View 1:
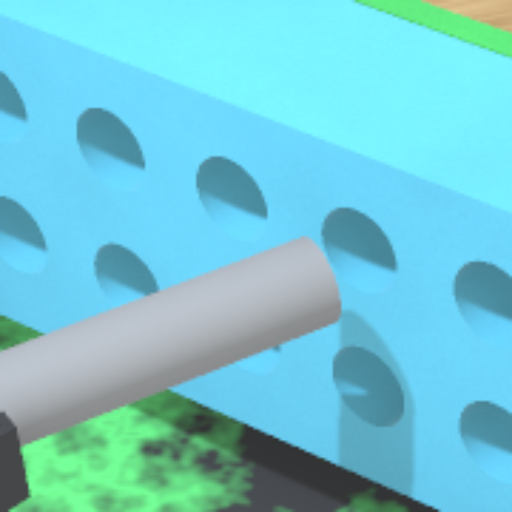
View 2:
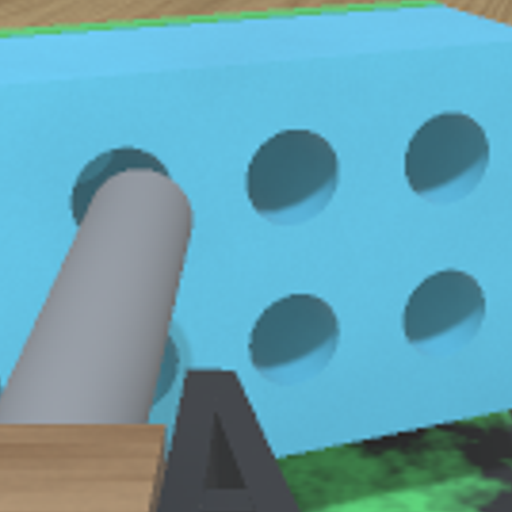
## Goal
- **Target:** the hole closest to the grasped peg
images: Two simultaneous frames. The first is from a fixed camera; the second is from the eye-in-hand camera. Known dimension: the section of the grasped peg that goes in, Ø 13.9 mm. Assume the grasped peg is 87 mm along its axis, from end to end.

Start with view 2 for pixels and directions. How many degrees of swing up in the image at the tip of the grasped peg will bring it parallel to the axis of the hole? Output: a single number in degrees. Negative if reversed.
-2
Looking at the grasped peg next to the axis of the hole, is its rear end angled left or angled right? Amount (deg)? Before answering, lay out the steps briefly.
Tip at (140, 218)
50 mm back along its center line: (77, 405)
If it were straight, that would be at (274, 369)
The difference has a component of 189.7 px left
At about 10.14 px/mm, that's 189.7 / 10.14 = 18.7 mm
Its rear end leans asin(18.7 / 50) = 22° that way, so its tip points right
=> left, 22°
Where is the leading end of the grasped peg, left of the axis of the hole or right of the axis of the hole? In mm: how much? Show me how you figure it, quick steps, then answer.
Tip at (140, 218), hole at (123, 198)
Gap along the axis ≈ 9.8 mm
Pushed straight in, it lands at (122, 198)
Its miss has a component of 0.4 px left
Scale that way ≈ 7.03 px/mm
Offset = 0.4 / 7.03 = 0.1 mm
=> left, 0.1 mm
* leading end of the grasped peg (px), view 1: (318, 280)
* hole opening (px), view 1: (359, 250)
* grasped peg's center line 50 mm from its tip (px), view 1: (19, 395)
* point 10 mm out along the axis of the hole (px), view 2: (141, 219)
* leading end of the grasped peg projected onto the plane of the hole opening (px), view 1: (358, 250)
